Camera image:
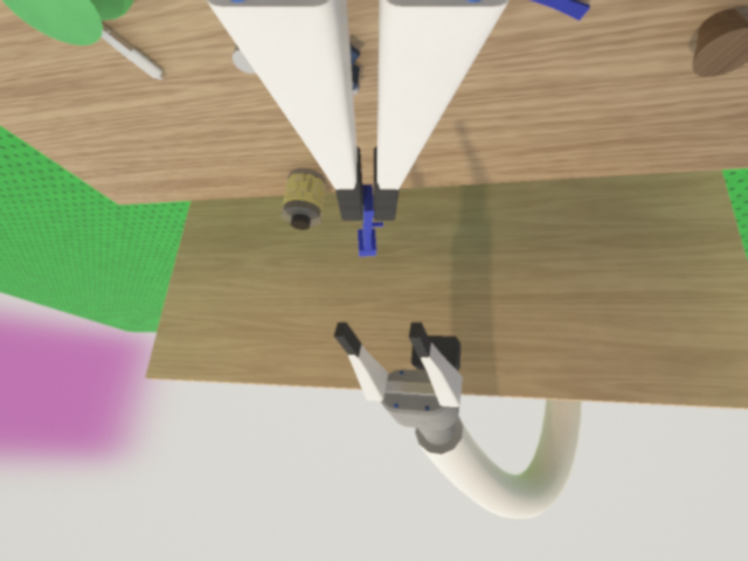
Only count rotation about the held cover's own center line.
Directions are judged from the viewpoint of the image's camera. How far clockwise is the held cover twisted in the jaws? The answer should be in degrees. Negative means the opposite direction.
-4
